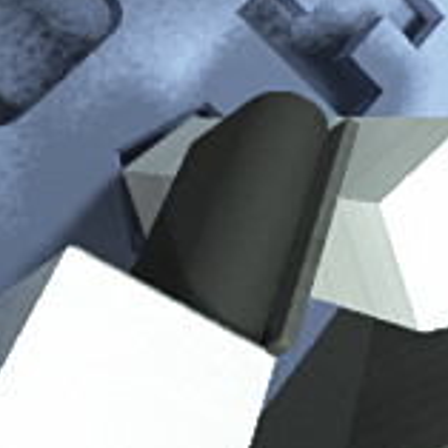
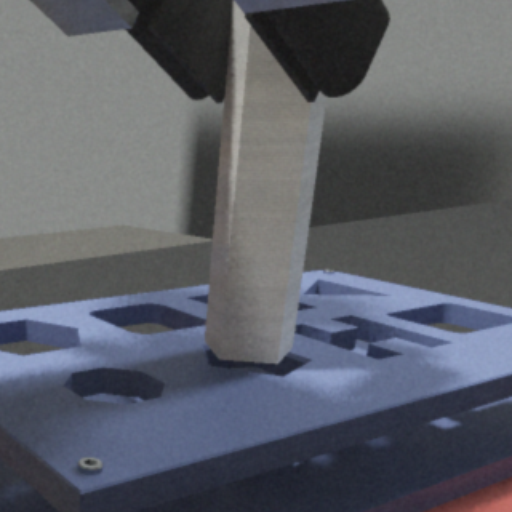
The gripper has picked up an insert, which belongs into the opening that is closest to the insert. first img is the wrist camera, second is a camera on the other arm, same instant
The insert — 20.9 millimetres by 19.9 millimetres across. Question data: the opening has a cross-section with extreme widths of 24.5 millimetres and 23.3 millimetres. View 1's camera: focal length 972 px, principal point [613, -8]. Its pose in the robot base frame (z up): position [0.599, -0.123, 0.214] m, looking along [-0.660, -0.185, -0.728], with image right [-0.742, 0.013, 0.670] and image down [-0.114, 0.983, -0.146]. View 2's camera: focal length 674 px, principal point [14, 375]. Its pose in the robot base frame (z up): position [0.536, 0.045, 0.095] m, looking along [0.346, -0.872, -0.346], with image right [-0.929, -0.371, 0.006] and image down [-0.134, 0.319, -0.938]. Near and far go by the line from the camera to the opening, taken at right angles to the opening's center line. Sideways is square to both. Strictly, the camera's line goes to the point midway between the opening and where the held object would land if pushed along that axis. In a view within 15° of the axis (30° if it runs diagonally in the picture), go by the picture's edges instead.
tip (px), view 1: [190, 185]
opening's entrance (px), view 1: [194, 183]
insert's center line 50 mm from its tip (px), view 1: [319, 204]
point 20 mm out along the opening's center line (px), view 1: [240, 183]
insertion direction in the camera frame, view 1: [-0.67, 0.15, 0.73]
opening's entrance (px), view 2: [252, 357]
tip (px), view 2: [247, 348]
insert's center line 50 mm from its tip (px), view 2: [271, 132]
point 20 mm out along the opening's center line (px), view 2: [263, 276]
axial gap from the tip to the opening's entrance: 2.1 mm
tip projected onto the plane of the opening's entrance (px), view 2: [246, 356]
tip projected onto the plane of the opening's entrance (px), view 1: [186, 185]

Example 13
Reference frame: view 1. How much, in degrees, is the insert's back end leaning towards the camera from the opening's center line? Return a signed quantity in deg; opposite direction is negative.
1.1

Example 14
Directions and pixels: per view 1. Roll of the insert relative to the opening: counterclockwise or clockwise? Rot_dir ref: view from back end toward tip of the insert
counterclockwise

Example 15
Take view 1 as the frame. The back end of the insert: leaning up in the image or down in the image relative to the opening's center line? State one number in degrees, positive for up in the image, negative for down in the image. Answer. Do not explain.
-2.8

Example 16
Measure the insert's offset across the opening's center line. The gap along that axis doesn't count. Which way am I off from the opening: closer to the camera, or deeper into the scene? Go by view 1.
Closer to the camera.
